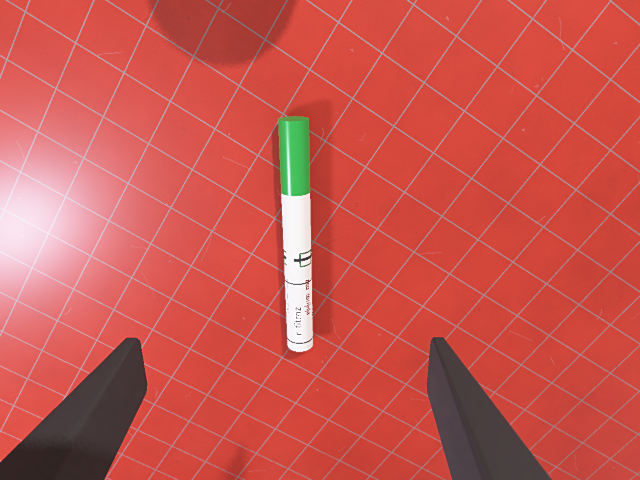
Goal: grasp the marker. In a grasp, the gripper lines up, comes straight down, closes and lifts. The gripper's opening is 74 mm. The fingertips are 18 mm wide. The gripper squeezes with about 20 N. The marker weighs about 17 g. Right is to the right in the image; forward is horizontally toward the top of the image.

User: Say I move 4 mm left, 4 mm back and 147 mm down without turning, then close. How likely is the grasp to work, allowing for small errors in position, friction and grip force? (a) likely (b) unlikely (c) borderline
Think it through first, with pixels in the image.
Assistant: Open fingertips: (227, 199) and (367, 199)
Their height above the table: 23 mm
Way in: clear.
Between the pads: nothing. They close 6 mm short of it.
Answer: b

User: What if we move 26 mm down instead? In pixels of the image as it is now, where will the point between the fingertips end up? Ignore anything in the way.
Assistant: (291, 311)

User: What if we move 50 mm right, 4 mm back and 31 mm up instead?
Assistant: (517, 469)

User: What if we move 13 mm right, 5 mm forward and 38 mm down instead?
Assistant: (334, 280)

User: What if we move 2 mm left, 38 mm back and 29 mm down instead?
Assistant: (289, 404)

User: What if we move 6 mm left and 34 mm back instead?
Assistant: (266, 461)

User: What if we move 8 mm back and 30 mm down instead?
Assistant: (293, 324)

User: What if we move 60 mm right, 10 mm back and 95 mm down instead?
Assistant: (439, 251)
